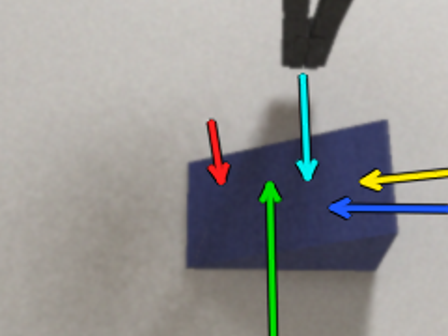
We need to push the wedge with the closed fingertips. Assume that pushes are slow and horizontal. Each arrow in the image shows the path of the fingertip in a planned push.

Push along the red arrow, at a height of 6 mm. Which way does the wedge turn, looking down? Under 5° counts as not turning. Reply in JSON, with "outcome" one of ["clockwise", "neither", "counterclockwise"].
{"outcome": "counterclockwise"}
